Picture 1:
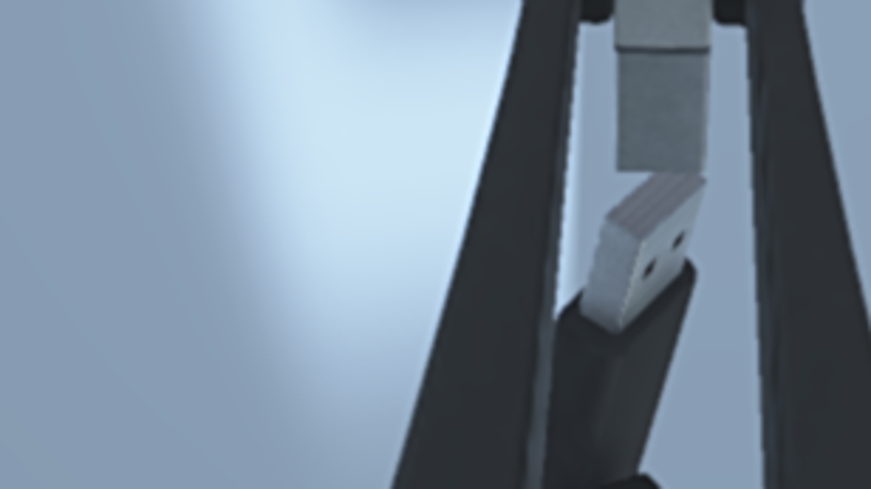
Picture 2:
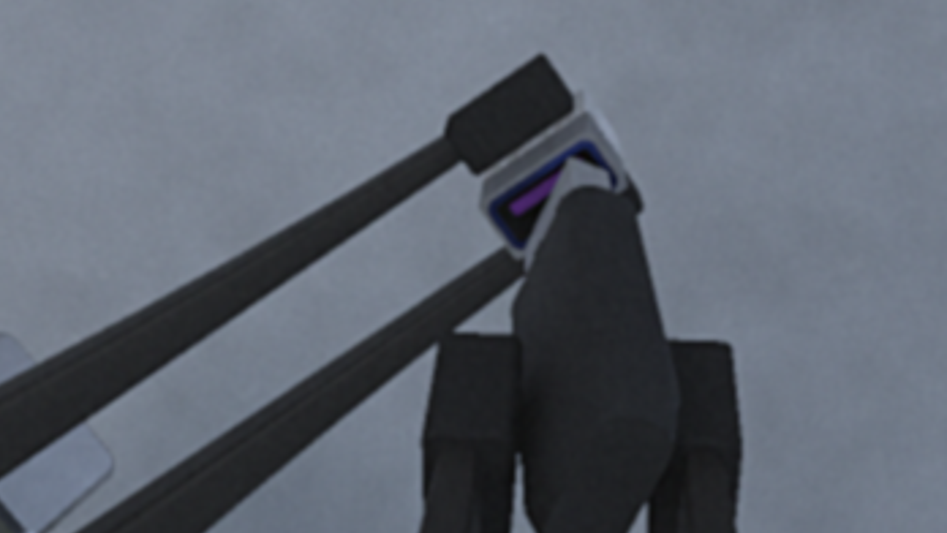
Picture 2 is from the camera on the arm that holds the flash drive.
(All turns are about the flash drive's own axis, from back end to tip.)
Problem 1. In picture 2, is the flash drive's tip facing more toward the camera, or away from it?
away
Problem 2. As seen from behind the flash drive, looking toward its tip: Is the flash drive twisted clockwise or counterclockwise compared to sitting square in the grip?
clockwise
